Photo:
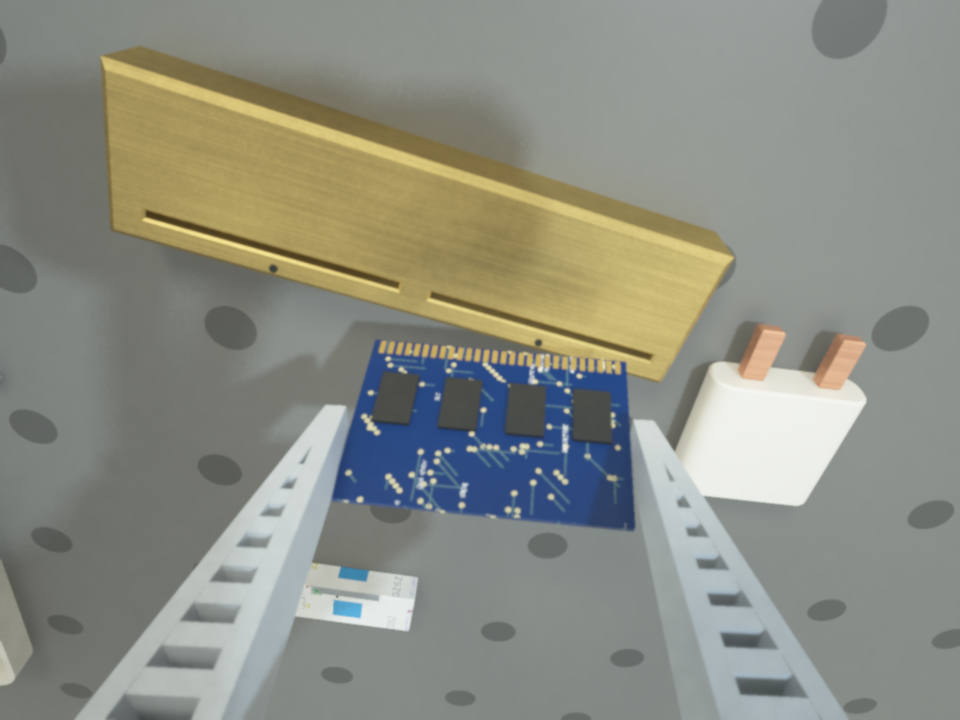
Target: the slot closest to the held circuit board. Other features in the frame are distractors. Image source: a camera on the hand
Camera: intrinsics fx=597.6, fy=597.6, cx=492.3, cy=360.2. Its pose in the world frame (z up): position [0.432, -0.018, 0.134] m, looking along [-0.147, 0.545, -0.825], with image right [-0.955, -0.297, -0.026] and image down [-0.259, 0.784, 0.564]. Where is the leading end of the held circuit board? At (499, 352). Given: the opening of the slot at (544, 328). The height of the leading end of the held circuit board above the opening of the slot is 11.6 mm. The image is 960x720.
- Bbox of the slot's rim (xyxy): [431, 293, 651, 361]
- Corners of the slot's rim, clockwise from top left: (433, 293), (651, 355), (648, 361), (431, 300)
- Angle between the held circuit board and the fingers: 17°
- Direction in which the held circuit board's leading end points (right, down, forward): [0.10, -0.77, 0.63]
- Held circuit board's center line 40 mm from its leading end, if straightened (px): (495, 476)
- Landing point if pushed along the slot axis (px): (500, 326)
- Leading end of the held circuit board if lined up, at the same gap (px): (546, 354)

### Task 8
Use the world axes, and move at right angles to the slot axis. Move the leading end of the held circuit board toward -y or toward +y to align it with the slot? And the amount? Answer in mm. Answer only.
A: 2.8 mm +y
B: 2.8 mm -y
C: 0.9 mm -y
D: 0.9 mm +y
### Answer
B

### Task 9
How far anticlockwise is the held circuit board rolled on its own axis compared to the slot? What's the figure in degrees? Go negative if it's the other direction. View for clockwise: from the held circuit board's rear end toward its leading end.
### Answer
15

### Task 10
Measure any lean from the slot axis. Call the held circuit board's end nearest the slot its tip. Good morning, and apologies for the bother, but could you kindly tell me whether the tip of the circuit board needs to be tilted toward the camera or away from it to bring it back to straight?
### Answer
Away

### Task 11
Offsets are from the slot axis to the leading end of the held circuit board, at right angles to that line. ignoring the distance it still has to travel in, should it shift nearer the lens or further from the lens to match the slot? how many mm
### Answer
further from the lens, 1.0 mm

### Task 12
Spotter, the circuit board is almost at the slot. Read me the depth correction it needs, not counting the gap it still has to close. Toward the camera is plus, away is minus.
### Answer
-1.0 mm

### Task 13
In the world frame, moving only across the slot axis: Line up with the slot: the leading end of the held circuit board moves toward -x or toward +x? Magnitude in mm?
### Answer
-x, 10.6 mm

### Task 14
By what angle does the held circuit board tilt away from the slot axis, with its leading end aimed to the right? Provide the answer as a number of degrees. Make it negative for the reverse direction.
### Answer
5

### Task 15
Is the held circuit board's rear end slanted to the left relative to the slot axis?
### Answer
Yes

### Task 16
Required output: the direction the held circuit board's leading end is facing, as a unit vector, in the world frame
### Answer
[0.02, -0.29, -0.96]

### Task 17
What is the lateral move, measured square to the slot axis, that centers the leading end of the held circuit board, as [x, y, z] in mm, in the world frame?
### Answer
[-10.6, -2.8, 0.0]
